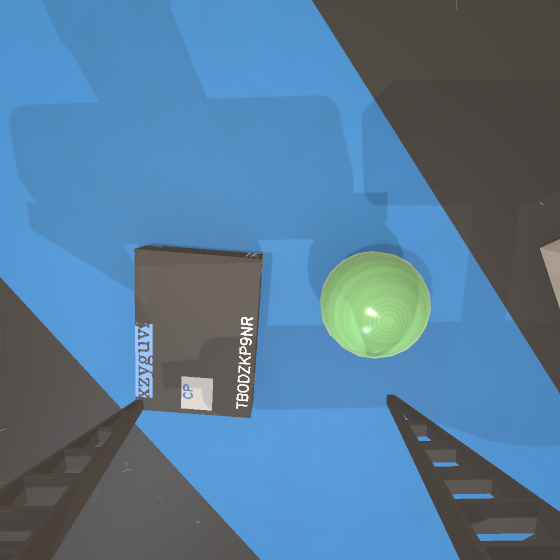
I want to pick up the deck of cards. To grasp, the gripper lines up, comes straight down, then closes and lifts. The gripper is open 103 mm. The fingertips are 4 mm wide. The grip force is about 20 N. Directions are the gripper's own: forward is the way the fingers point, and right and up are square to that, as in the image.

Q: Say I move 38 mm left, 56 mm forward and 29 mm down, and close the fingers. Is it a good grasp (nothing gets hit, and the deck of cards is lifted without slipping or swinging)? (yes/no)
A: yes

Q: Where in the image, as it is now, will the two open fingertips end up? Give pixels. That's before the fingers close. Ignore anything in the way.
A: (120, 397) and (293, 394)

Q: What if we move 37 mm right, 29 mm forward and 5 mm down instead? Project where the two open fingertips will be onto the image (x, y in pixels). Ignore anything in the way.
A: (238, 379) and (442, 375)

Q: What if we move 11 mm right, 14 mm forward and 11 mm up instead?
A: (176, 364) and (403, 359)

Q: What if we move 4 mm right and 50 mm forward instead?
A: (184, 354) and (368, 350)

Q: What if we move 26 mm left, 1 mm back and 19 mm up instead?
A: (75, 365) and (325, 359)

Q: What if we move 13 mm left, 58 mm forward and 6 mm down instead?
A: (160, 359) and (335, 355)

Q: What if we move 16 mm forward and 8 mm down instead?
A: (158, 399) and (376, 395)

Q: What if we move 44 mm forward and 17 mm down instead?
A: (177, 387) and (362, 383)
